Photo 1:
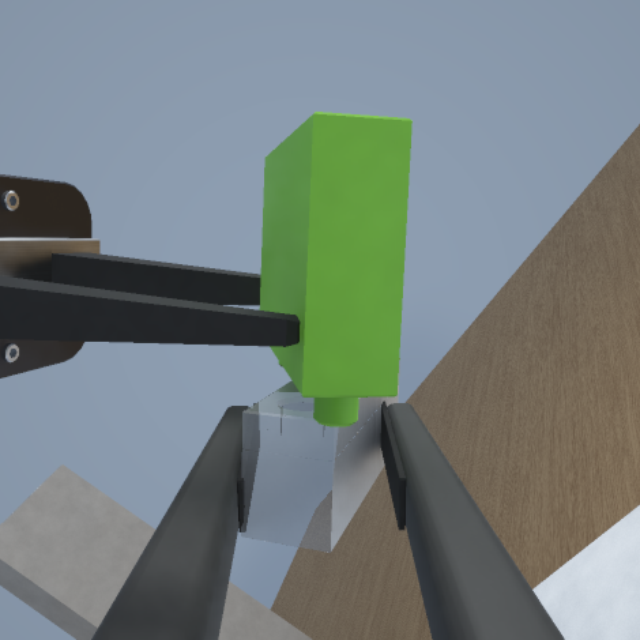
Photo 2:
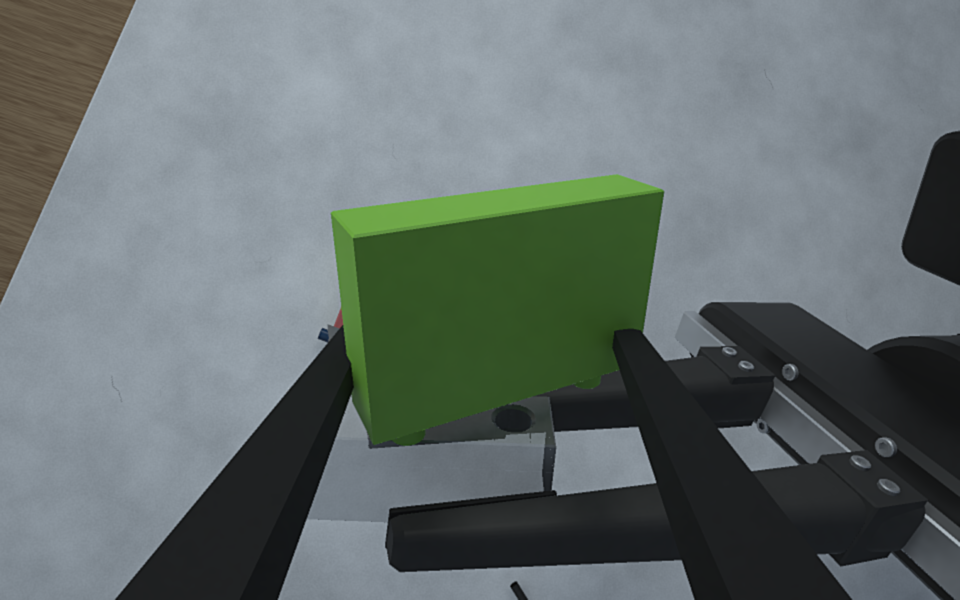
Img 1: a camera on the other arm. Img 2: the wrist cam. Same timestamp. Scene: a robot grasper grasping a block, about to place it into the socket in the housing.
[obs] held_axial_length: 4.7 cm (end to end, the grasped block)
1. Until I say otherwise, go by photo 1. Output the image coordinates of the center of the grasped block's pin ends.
x=311, y=389

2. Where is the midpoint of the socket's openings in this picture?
x=335, y=378

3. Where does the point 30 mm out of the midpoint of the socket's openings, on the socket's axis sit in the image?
x=339, y=241

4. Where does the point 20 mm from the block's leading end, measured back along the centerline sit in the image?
x=315, y=285

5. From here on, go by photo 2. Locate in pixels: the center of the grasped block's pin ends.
x=502, y=407

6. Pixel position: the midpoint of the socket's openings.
x=413, y=414

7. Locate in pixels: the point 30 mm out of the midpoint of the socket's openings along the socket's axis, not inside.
x=409, y=292

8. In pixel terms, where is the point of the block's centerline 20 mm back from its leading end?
x=505, y=327

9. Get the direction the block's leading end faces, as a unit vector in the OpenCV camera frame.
[-0.01, 0.90, 0.44]

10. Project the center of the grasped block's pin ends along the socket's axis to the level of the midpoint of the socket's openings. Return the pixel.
x=502, y=415

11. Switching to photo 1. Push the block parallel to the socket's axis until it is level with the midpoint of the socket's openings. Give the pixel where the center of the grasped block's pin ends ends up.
x=310, y=400

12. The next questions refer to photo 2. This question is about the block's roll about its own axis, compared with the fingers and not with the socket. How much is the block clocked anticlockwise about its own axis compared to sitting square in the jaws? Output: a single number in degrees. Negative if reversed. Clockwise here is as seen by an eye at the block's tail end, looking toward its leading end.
+28

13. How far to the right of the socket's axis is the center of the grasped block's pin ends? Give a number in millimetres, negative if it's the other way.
+19.6

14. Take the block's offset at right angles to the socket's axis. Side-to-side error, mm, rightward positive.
19.6 mm

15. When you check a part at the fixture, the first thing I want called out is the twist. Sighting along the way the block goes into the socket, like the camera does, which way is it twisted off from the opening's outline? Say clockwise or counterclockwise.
counterclockwise

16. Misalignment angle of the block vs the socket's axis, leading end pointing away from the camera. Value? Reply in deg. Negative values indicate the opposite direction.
-1
